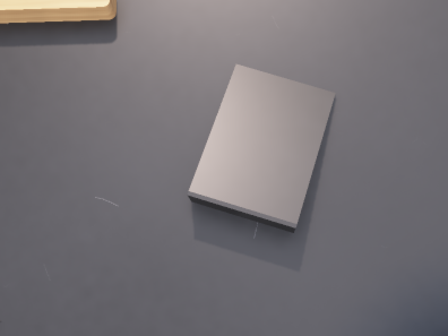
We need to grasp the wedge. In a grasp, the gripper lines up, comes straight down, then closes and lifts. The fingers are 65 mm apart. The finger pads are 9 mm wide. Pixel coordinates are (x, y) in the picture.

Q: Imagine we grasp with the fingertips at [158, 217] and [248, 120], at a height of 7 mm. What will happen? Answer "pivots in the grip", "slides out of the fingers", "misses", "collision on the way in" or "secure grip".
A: collision on the way in
